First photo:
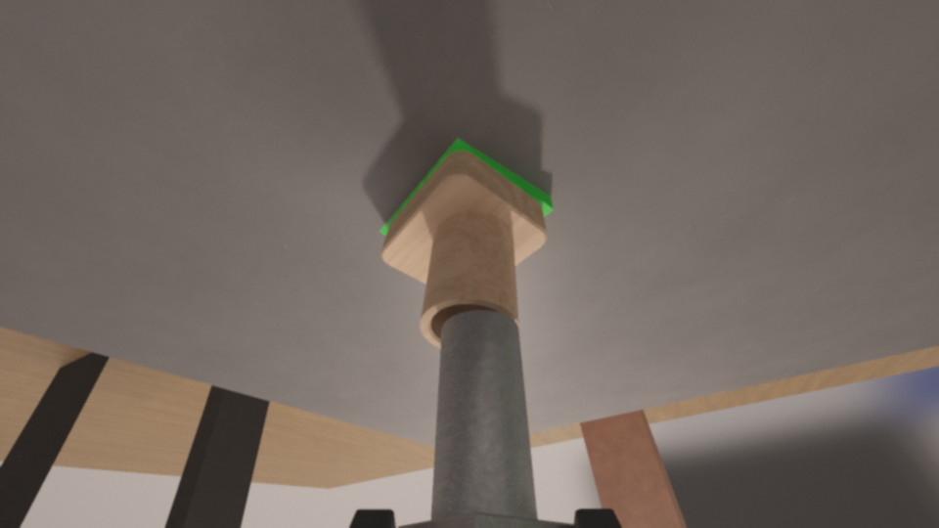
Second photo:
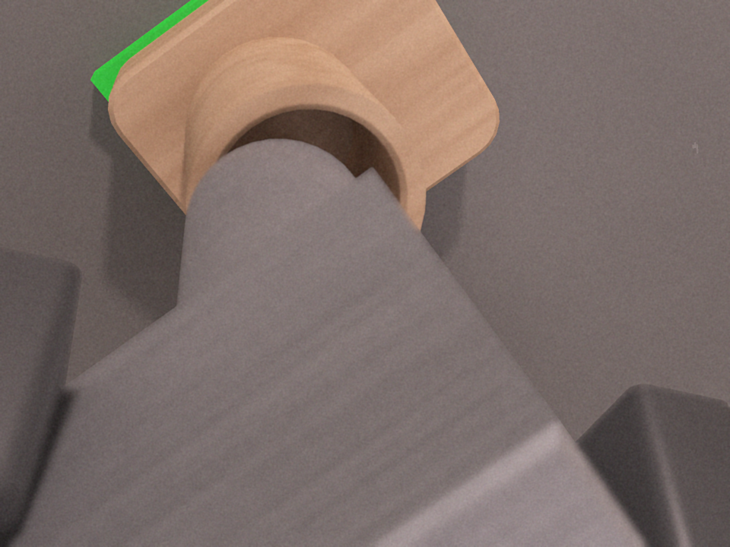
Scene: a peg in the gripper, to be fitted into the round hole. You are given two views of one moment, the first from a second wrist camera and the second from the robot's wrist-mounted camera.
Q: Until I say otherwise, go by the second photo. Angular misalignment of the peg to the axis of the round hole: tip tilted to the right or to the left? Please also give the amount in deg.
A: right, 0.5°
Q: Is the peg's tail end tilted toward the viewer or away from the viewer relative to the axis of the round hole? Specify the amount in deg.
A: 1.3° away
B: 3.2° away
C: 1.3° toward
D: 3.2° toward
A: D
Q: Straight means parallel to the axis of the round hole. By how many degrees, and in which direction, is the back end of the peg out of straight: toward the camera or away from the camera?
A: 3.2°, toward the camera
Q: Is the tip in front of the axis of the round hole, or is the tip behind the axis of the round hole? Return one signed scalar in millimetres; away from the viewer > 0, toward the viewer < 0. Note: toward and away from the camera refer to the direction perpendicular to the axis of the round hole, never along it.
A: 1.0
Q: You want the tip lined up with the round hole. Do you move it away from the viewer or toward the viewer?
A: toward
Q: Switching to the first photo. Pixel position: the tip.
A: x=480, y=331
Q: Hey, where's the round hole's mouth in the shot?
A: x=469, y=329
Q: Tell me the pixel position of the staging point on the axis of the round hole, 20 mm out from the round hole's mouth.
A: x=466, y=386
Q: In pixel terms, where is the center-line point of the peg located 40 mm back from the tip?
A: x=483, y=471
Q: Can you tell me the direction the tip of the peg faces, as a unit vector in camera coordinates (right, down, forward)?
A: [0.00, -0.75, 0.66]
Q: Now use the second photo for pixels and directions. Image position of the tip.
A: x=278, y=230
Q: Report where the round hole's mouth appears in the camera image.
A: x=308, y=204
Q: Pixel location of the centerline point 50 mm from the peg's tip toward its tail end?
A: x=321, y=409
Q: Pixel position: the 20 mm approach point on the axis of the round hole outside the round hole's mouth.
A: x=330, y=258
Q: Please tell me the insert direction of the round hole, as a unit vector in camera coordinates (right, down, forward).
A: [-0.18, -0.39, 0.90]
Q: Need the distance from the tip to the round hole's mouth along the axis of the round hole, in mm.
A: 3.2 mm
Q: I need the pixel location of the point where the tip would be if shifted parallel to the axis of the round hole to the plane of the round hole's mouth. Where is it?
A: x=276, y=222
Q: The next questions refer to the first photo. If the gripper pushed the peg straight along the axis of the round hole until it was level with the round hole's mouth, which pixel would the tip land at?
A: x=480, y=323
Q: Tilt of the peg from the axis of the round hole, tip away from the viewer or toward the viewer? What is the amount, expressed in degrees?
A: toward, 2.4°
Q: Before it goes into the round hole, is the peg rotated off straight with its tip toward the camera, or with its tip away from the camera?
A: It's rotated with its tip toward the camera.
